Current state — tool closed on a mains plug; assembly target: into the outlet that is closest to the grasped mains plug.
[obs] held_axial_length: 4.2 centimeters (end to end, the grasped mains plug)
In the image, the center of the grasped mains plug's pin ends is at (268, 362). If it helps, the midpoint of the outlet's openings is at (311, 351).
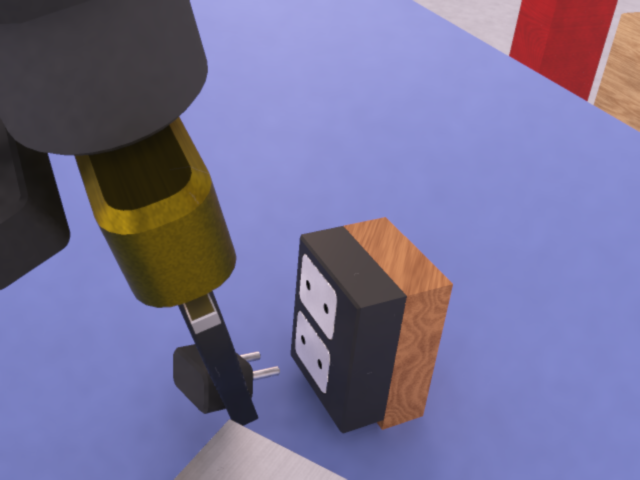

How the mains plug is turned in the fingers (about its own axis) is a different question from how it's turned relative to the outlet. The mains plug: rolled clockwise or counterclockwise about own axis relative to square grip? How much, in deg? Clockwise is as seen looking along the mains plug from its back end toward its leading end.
Counterclockwise, 24°
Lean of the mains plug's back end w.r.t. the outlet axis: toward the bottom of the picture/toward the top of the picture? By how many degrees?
Up, 3°
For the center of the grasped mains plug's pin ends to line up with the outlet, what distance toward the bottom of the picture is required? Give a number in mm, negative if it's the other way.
0
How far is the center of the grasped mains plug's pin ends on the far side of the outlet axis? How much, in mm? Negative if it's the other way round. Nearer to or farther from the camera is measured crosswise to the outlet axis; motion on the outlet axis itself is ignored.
+2
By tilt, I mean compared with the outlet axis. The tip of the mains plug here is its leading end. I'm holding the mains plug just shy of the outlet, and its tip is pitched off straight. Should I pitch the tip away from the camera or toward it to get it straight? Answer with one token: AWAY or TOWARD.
TOWARD
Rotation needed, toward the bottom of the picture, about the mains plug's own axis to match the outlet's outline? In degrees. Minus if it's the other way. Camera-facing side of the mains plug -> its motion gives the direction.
+17
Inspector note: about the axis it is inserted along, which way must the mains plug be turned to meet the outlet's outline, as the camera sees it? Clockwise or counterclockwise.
clockwise
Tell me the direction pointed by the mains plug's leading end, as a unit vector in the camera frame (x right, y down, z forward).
[0.83, -0.10, 0.54]
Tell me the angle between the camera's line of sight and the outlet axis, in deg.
68°
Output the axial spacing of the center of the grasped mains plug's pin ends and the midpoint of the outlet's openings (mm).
22 mm
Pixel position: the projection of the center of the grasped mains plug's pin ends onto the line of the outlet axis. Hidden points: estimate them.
(270, 363)
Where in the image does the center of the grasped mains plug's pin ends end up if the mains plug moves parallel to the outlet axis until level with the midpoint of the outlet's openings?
(309, 351)
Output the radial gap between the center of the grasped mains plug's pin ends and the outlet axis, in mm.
2 mm
